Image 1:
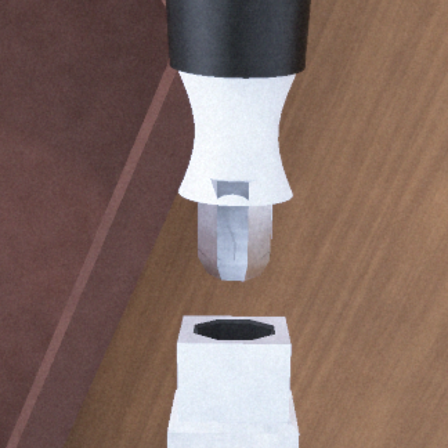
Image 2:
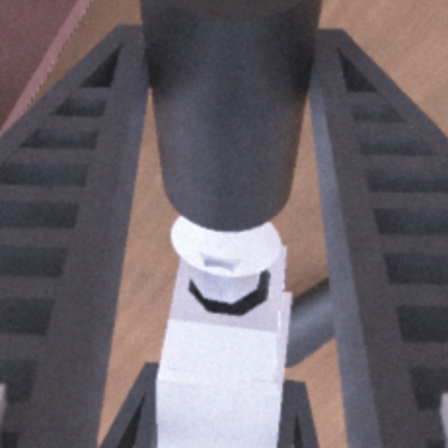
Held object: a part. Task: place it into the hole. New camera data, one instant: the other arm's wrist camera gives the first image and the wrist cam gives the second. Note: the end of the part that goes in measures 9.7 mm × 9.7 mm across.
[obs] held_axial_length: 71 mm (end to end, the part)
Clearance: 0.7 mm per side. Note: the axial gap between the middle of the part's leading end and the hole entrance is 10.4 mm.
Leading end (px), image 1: (234, 270)
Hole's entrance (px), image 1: (234, 329)
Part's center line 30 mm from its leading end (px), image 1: (237, 37)
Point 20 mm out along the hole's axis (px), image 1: (235, 193)
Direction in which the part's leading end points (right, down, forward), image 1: [-0.02, 0.85, 0.53]
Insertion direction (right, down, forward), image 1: [-0.02, 0.94, 0.34]
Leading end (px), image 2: (225, 277)
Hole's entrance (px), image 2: (229, 281)
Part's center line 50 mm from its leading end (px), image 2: (229, 70)
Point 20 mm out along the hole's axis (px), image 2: (234, 192)
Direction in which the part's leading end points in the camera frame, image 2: [-0.01, 0.67, 0.74]
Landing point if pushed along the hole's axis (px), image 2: (223, 322)
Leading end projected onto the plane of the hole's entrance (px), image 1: (233, 342)
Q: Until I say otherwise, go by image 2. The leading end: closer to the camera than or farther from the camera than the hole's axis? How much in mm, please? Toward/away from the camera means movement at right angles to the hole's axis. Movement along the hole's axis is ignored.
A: Closer, 7.5 mm
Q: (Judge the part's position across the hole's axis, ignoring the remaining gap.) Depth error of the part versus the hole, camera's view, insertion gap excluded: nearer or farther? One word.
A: nearer
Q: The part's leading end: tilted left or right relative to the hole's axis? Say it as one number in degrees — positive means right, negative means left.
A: 1
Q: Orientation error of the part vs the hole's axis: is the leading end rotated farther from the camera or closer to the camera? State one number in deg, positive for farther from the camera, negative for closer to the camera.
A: 12
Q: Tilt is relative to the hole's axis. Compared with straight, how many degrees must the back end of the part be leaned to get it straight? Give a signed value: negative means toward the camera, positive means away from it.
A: +12°
